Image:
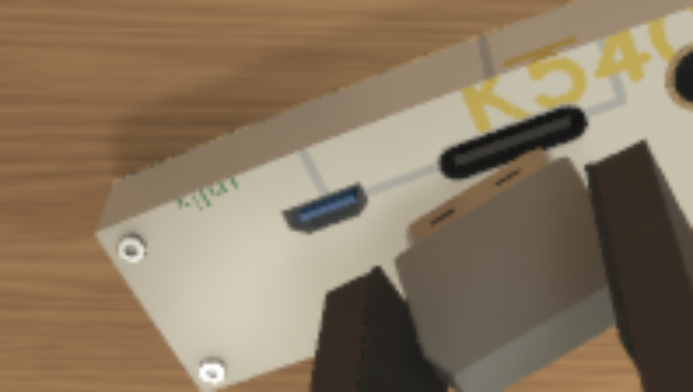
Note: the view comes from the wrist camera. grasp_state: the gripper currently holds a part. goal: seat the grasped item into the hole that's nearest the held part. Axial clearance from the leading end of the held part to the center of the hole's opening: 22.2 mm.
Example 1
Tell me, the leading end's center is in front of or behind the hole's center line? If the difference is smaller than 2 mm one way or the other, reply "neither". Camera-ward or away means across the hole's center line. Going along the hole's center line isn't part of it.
In front
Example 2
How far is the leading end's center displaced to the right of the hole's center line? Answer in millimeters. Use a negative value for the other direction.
-7.2
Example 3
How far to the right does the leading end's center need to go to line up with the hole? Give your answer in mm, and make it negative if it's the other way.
7.2
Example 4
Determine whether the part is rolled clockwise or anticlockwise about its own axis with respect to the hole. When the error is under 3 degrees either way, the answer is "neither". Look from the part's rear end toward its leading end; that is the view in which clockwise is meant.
Anticlockwise
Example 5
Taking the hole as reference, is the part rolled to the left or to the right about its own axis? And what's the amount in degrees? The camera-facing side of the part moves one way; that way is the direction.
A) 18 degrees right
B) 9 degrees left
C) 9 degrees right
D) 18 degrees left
B
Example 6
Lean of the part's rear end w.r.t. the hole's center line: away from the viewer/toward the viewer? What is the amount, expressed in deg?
Away, 5 degrees
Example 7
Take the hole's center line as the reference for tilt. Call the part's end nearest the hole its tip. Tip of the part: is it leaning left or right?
Left.
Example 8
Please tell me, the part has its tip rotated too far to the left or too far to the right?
Too far to the left.
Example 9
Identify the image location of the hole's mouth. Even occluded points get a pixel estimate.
[512, 143]
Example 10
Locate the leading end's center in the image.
[479, 199]
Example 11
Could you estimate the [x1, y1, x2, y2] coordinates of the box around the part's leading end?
[398, 142, 559, 254]
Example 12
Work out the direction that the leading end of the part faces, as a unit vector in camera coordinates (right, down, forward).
[-0.23, -0.61, 0.76]
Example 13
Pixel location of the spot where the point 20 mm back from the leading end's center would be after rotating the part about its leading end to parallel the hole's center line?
[490, 271]
